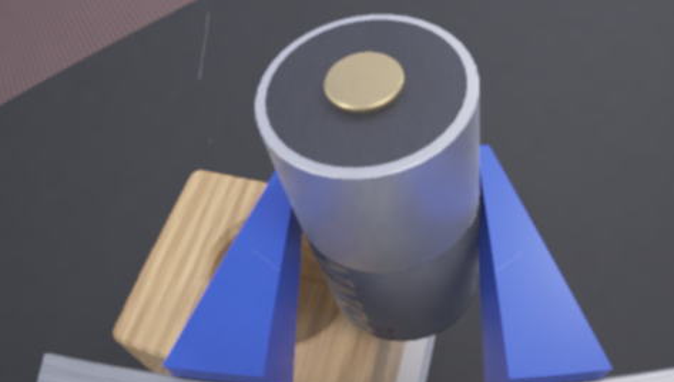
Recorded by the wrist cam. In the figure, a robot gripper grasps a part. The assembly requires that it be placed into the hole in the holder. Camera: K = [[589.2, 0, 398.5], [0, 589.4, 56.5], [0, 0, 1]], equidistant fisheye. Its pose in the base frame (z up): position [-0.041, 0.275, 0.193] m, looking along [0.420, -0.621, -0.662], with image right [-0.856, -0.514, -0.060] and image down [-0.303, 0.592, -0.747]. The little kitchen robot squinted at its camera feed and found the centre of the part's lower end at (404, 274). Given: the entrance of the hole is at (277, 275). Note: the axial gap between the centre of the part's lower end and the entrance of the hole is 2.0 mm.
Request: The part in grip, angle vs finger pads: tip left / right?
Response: right

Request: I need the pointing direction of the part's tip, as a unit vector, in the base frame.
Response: [-0.03, -0.04, -1.00]

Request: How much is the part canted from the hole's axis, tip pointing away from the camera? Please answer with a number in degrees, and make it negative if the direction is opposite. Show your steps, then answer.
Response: Tip at (404, 274)
50 mm back along its center line: (374, 133)
If it were straight, that would be at (388, 128)
The difference has a component of 0.5 px towards the camera
At about 4.8 px/mm, that's 0.5 / 4.8 = 0.1 mm
Its top leans asin(0.1 / 50) = 0° that way
Answer: 0

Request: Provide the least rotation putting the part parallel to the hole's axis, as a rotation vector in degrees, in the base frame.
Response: [2, -2, 0]

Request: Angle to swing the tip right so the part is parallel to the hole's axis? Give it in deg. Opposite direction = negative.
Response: -3

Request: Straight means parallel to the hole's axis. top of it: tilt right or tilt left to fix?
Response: right

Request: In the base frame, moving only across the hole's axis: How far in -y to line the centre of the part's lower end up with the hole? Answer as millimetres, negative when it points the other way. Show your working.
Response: Move right ≈ -28.0 mm, along [-0.65, -0.76, 0.00]
Move away from the camera ≈ 10.3 mm, along [0.76, -0.65, 0.00]
y: -28.0 × -0.76 + 10.3 × -0.65 = 14.6 mm
Answer: -14.6

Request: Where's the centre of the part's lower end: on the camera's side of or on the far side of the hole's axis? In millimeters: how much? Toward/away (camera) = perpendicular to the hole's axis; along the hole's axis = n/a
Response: camera's side, 10.3 mm

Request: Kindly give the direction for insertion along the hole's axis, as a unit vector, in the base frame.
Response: [0.00, 0.00, -1.00]
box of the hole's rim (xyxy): [206, 213, 351, 343]
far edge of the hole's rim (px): (264, 216)
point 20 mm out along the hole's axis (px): (256, 230)
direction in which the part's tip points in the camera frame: [0.10, 0.73, 0.67]
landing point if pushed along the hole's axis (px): (405, 278)
